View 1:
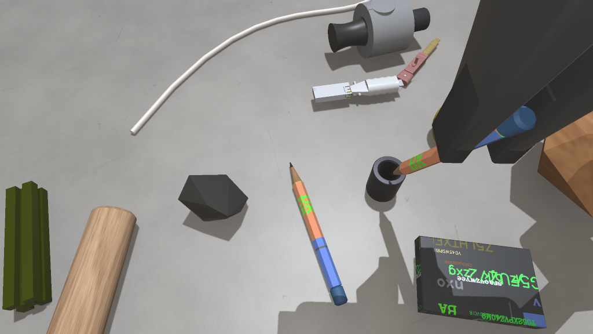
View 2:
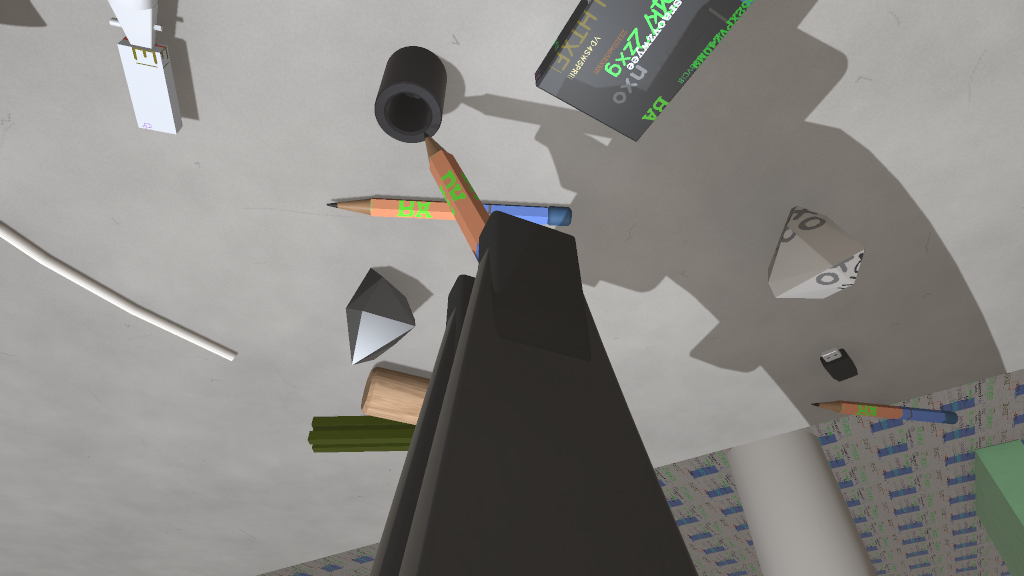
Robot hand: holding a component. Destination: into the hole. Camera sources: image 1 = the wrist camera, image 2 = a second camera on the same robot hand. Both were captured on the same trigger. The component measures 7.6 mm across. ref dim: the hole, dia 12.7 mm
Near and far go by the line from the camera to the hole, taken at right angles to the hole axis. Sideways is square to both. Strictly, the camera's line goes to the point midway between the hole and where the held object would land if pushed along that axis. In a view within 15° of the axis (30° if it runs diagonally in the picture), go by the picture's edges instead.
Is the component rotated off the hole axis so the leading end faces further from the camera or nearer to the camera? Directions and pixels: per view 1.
Further
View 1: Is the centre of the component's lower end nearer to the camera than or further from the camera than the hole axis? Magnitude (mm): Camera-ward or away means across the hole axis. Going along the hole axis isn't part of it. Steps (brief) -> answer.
View 1: leading end at (391, 174), hole at (389, 170)
View 2: leading end at (424, 133), hole at (408, 114)
Let g be the gap along the axis, d the offset away from view 1's camera, and s the offset to the right in view 1
s ≈ 2.1 mm
In view 1 it looks -1.6 mm out along the axis: 0.54 g + 0.84 d - 0.01 s = -1.6
In view 2 it looks 3.9 mm out along the axis: 0.5 g - 0.48 d - 0.72 s = 3.9
Solving: g = 5.6 mm, d = -5.5 mm
=> Nearer, 5.5 mm
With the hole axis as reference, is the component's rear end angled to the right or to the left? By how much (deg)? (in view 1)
Right, 17°
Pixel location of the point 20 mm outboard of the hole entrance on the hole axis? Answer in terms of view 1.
(397, 152)
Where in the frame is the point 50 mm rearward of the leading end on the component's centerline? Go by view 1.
(441, 153)
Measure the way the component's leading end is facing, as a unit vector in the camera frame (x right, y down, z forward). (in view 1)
[-0.14, 0.20, 0.97]
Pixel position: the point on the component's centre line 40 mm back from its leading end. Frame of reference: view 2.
(467, 208)
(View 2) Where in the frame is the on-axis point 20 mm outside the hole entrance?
(400, 151)
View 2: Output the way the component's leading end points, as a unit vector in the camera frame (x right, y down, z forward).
[-0.36, -0.65, 0.67]
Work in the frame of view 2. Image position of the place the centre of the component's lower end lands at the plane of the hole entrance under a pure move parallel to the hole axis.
(426, 123)
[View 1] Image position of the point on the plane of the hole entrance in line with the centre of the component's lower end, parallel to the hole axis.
(389, 178)
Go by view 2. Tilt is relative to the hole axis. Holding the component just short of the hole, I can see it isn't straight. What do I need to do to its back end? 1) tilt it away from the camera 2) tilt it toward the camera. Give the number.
1
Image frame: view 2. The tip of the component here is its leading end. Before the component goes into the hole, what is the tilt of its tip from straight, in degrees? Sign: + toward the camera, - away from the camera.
-8°
